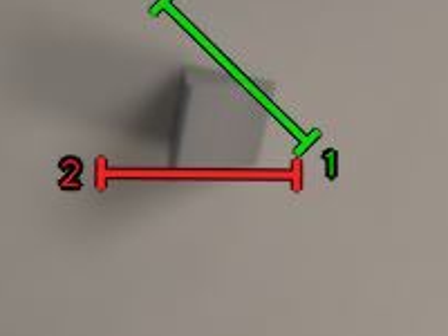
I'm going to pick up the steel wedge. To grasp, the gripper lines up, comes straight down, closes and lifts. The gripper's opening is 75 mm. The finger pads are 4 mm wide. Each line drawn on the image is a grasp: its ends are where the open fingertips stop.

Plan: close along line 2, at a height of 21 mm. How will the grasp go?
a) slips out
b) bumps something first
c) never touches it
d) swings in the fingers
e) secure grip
a
